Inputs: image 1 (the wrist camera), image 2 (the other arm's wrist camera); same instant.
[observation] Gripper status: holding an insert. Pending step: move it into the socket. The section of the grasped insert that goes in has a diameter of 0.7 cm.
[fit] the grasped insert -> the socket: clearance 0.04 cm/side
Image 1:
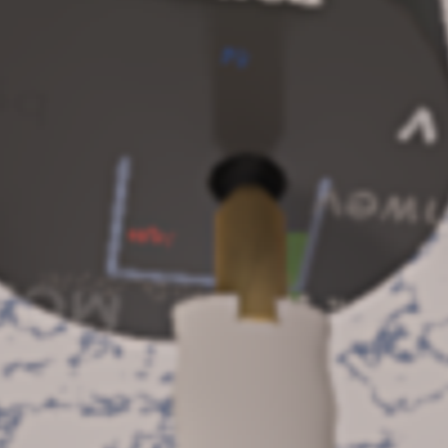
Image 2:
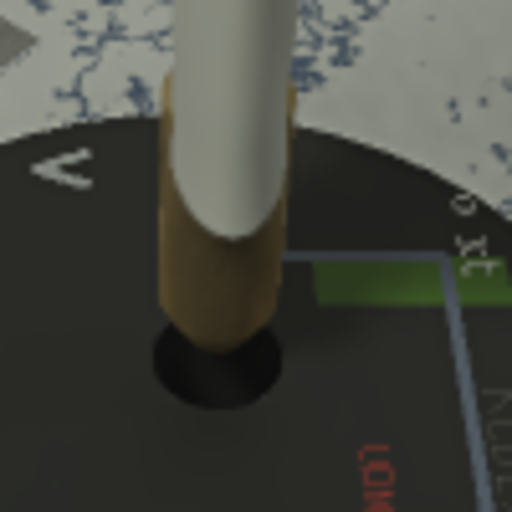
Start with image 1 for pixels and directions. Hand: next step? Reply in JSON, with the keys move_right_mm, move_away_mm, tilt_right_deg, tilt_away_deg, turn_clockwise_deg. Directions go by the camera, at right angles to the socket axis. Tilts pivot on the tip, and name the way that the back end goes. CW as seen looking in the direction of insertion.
{"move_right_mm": -0.1, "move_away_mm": 0.1, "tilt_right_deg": 0, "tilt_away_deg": 0, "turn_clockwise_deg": 0}
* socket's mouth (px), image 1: [247, 183]
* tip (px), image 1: [248, 198]
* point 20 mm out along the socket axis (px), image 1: [251, 331]
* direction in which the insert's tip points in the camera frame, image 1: [-0.01, -0.68, 0.73]
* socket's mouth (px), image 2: [217, 354]
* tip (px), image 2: [217, 329]
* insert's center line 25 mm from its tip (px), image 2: [233, 7]
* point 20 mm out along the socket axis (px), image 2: [231, 116]
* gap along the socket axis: 2.3 mm
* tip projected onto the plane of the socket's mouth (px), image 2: [215, 353]
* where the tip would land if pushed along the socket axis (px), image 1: [248, 182]
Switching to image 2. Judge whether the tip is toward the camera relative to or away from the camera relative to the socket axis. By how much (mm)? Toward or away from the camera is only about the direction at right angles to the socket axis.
away, 0.1 mm
